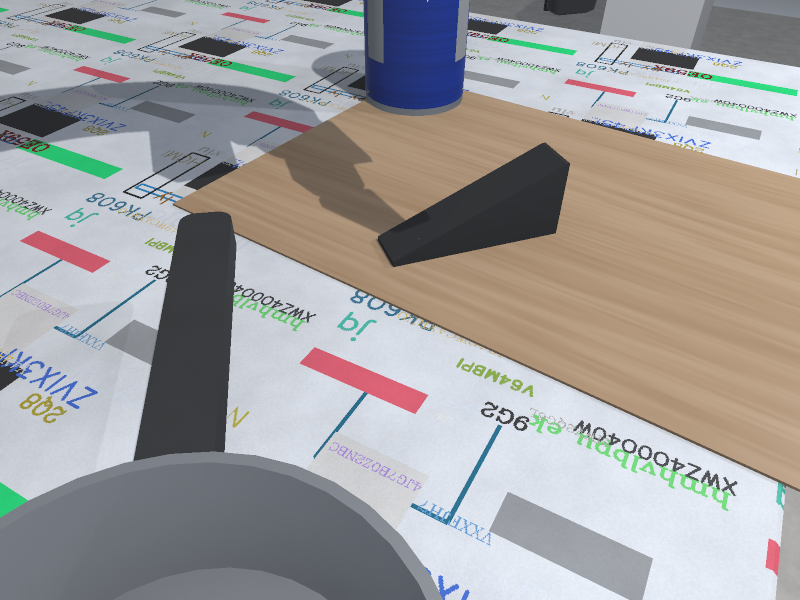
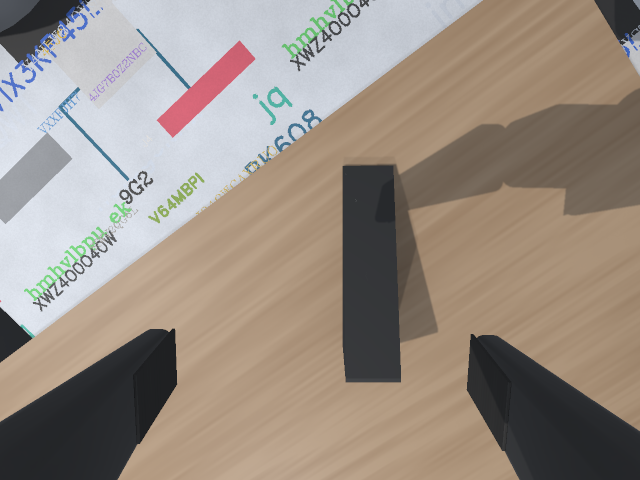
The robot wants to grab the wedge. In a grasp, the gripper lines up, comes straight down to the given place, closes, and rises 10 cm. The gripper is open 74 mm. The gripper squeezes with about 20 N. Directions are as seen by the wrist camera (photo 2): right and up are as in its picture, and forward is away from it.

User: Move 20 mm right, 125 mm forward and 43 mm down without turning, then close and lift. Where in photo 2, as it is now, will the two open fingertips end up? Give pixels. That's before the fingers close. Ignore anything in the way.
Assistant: [287, 386] and [435, 389]

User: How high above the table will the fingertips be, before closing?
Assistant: 15 mm

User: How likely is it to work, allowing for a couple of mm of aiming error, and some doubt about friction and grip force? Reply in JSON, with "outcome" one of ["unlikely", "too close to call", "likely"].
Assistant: {"outcome": "unlikely"}
